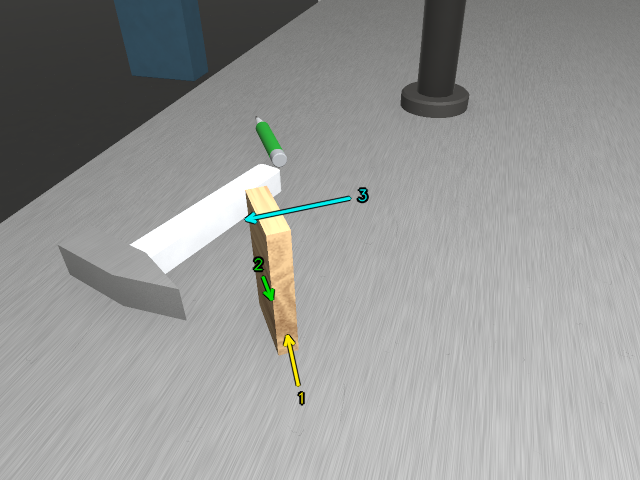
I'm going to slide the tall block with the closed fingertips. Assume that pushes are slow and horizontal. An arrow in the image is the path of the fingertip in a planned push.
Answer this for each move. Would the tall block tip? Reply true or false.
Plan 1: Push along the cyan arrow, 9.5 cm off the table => true
